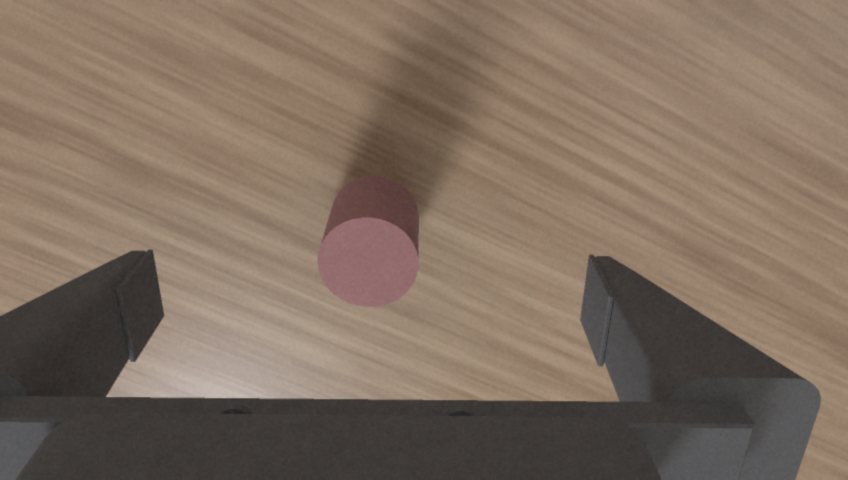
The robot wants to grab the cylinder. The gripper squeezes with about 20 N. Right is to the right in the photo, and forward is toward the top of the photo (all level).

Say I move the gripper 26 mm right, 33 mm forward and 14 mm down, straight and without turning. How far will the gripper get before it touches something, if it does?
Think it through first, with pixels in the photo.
Path of the gripper's tip: (372, 285) to (483, 131)
Height above the table: 42 mm to 28 mm
Nothing is in the way.
Answer: All the way

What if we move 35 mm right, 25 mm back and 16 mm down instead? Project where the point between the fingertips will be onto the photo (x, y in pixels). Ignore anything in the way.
(508, 337)
